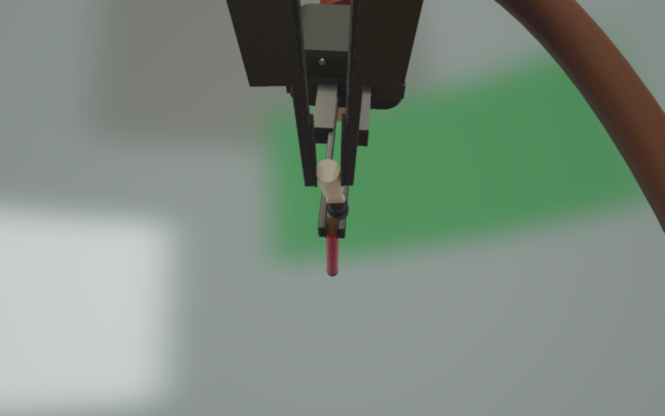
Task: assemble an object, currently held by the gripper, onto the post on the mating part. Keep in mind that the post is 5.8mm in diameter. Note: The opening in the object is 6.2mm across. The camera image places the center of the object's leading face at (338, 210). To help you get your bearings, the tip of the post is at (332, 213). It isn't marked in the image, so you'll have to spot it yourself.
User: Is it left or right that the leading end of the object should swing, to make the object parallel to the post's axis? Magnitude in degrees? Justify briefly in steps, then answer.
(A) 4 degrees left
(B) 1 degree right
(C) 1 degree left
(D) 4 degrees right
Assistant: Leading end at (338, 210)
50 mm back along its center line: (332, 187)
If it were straight, that would be at (339, 172)
The difference has a component of 7.2 px left
At about 2.12 px/mm, that's 7.2 / 2.12 = 3.4 mm
Its rear end leans asin(3.4 / 50) = 4° that way, so its leading end points right
Answer: A
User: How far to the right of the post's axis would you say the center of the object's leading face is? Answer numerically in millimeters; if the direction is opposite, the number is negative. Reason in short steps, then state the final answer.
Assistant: Leading end at (338, 210), post at (332, 213)
Gap along the axis ≈ 4.9 mm
Pushed straight on, it lands at (338, 213)
Its miss has a component of 6.4 px right
Scale that way ≈ 1.72 px/mm
Offset = 6.4 / 1.72 = 3.7 mm
Answer: 3.7
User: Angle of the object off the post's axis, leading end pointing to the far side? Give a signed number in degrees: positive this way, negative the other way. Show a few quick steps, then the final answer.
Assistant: If it were straight, the object would be seen about 21° from end-on
It's seen about 13° from end-on
Its rear end leans 21 - 13 = 8° to the near side, so its leading end points to the far side
Answer: 8
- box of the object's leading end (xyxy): [328, 200, 348, 220]
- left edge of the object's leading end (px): (328, 210)
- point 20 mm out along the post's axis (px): (332, 200)
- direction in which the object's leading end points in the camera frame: [0.07, 0.22, 0.97]
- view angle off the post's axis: 21 degrees
